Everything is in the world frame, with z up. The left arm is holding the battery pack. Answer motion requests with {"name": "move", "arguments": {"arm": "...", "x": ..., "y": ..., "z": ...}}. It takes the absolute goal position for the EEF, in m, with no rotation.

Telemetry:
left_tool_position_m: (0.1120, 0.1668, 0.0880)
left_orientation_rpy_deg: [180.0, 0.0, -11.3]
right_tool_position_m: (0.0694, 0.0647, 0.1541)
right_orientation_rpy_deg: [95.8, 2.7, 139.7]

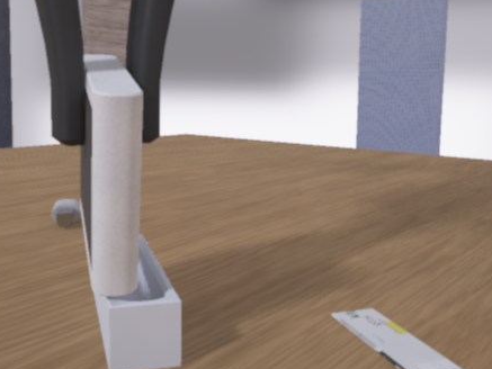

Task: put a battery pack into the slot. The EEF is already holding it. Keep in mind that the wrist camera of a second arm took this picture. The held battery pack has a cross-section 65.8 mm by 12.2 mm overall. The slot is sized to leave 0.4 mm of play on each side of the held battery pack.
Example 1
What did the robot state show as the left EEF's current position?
(0.1120, 0.1668, 0.0880)

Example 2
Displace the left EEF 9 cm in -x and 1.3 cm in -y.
{"name": "move", "arguments": {"arm": "left", "x": 0.0220, "y": 0.1538, "z": 0.0880}}
